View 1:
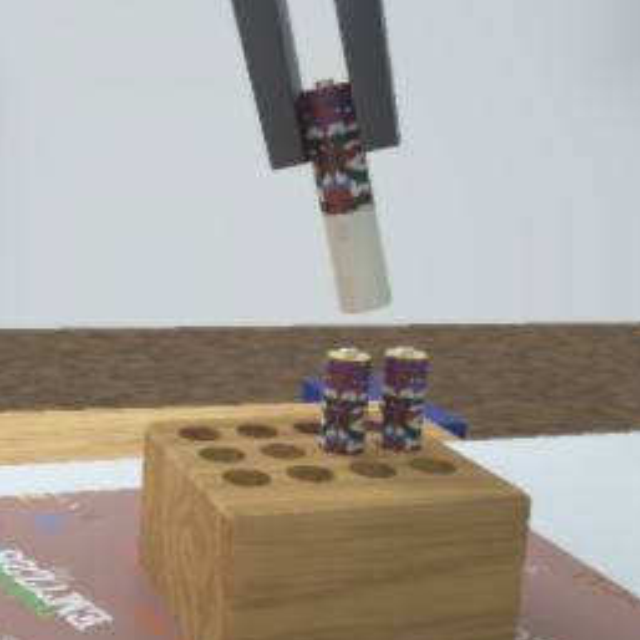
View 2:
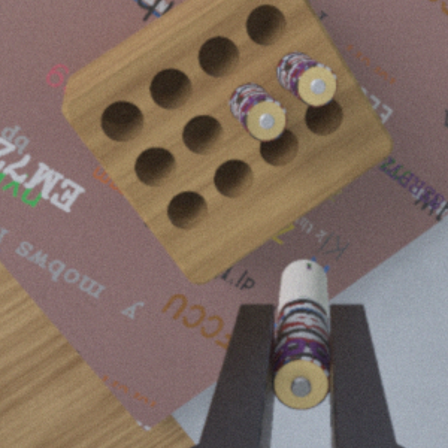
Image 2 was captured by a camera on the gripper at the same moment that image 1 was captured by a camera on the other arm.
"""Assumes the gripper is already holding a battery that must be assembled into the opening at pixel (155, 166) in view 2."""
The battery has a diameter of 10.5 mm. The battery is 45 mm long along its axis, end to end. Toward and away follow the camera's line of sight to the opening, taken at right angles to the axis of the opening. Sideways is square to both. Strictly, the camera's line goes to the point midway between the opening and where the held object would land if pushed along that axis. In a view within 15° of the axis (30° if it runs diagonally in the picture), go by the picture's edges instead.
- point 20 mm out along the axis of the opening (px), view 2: [161, 188]
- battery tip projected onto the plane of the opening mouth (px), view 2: [268, 222]
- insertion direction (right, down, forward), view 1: [-0.05, 0.98, 0.17]
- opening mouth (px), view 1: [222, 454]
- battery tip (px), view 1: [366, 307]
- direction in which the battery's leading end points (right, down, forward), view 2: [0.00, -0.22, 0.98]
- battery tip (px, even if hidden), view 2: [304, 280]

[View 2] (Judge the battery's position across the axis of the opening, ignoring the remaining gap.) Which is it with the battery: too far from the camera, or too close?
Too far from the camera, 28 mm.
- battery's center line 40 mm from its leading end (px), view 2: [301, 372]
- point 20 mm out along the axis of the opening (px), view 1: [227, 368]
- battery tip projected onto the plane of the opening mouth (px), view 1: [349, 501]

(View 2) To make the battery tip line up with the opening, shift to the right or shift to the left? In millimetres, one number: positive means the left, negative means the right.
+21

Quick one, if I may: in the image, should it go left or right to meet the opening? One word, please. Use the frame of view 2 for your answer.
left
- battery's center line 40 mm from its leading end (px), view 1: [329, 107]

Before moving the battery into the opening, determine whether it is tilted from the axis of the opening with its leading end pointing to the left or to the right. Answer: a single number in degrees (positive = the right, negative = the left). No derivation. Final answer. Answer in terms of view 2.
+13.8

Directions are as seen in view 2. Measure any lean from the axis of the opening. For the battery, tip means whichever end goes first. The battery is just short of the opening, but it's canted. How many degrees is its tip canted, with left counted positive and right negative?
-13.8°
